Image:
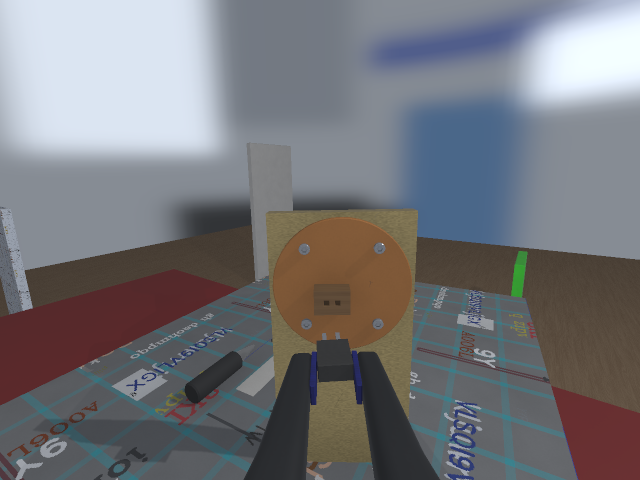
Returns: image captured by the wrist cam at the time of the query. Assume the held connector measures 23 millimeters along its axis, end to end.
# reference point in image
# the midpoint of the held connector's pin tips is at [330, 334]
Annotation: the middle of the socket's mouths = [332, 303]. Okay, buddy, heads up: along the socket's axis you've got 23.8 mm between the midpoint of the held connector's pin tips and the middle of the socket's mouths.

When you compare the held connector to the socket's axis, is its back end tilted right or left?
right
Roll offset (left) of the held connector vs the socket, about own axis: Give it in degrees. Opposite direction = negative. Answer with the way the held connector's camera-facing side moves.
1.8
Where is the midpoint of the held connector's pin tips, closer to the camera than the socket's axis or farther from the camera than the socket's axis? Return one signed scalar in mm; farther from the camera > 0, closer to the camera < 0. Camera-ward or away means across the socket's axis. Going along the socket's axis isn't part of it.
2
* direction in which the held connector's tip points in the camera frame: [-0.02, -0.20, 0.98]
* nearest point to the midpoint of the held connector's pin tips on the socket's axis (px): [333, 329]
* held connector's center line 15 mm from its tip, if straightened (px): [331, 357]
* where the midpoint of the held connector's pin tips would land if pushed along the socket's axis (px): [329, 307]
